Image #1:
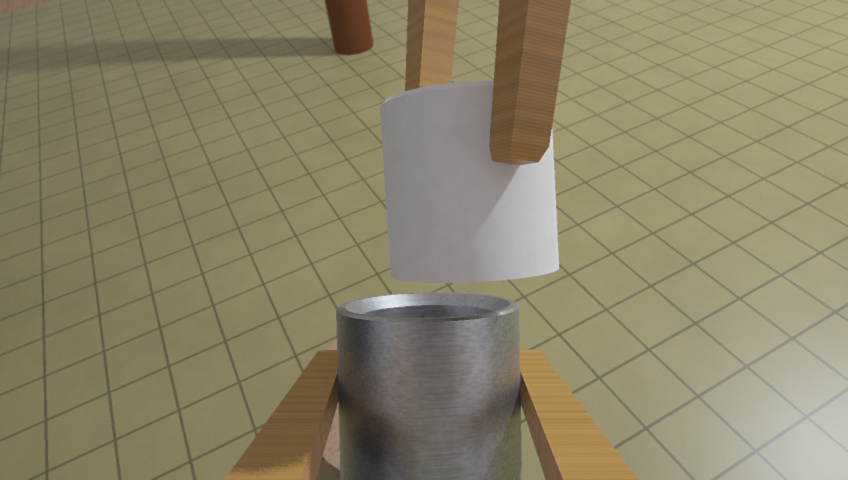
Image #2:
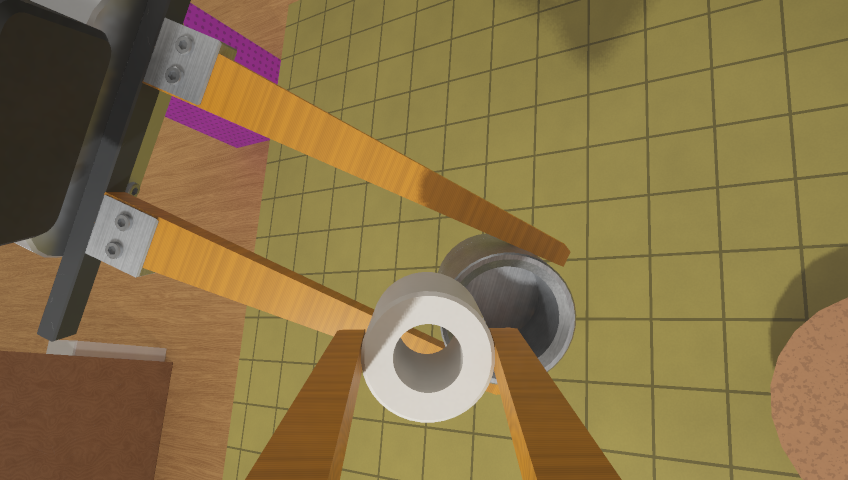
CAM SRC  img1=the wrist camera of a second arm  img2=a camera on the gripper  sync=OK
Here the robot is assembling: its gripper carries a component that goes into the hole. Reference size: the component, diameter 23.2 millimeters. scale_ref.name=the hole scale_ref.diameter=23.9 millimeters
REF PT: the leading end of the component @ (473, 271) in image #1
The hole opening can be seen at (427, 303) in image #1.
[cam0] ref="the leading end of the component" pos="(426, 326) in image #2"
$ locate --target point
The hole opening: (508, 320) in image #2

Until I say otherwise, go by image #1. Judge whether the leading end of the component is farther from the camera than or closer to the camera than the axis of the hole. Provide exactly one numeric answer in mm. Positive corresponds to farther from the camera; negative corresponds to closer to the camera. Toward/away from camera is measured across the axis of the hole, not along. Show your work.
Image #1: leading end at (473, 271), hole at (427, 303)
Image #2: leading end at (426, 326), hole at (508, 320)
Let g be the gap along the axis, d the offset away from image #1's camera, and s the offset to the right in image #1
s ≈ 7.2 mm
In image #1 it looks 4.4 mm out along the axis: 0.99 g + 0.14 d - 0.01 s = 4.4
In image #2 it looks -7.1 mm out along the axis: 0.3 g + 0.78 d + 0.55 s = -7.1
Solving: g = 6.9 mm, d = -16.8 mm
So: -16.8

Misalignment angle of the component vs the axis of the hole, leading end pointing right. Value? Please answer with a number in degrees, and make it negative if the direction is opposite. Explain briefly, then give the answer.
Leading end at (473, 271)
20 mm back along its center line: (465, 126)
If it were straight, that would be at (471, 126)
The difference has a component of 5.7 px left
At about 7.27 px/mm, that's 5.7 / 7.27 = 0.8 mm
Its back end leans asin(0.8 / 20) = 2° that way, so its leading end points right
So: +2
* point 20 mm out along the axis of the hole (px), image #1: (425, 185)
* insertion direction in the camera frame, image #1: [0.02, 1.00, 0.04]
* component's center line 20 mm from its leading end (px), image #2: (427, 352)
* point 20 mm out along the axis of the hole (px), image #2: (524, 348)
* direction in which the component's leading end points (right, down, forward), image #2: [0.00, -0.09, 1.00]
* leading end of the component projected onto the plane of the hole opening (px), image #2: (426, 317)
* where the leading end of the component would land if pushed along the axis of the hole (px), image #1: (474, 320)

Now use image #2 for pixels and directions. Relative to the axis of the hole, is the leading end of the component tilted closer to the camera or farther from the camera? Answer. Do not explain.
farther

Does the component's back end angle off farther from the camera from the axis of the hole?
no
